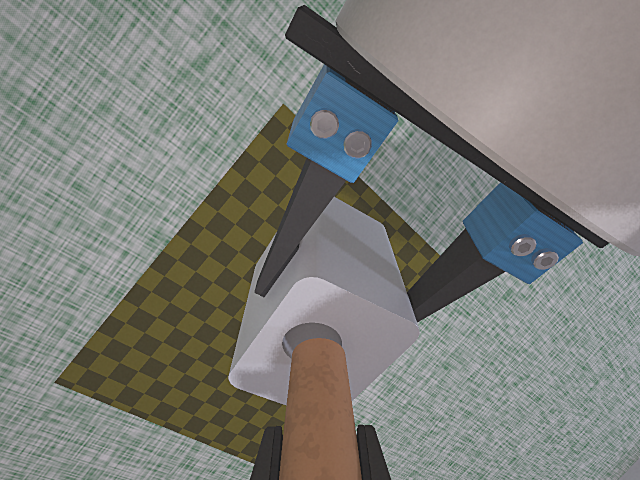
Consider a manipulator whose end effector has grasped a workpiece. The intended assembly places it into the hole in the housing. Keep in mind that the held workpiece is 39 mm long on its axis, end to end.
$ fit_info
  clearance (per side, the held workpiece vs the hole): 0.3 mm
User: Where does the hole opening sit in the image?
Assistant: (312, 344)
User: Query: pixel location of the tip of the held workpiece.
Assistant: (318, 356)
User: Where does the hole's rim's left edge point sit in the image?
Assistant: (282, 344)
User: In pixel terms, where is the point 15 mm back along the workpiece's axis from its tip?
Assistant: (319, 407)
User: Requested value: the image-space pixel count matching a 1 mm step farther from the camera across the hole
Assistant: 2.5
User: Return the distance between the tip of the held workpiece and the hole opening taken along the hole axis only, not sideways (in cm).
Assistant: 0.3
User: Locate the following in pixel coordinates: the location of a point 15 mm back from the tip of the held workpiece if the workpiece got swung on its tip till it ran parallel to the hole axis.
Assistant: (319, 407)
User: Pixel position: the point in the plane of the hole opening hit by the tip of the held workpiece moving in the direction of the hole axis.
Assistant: (318, 348)
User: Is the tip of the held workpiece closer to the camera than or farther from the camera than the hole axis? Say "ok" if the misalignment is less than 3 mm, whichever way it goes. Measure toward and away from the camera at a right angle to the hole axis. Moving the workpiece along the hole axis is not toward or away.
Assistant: ok
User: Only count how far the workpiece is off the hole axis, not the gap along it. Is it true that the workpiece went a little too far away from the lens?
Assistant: Yes
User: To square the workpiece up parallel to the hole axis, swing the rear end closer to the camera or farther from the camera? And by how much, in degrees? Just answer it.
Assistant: 1 degree closer
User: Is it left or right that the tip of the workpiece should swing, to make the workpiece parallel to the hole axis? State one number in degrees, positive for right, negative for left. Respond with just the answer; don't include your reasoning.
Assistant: 0
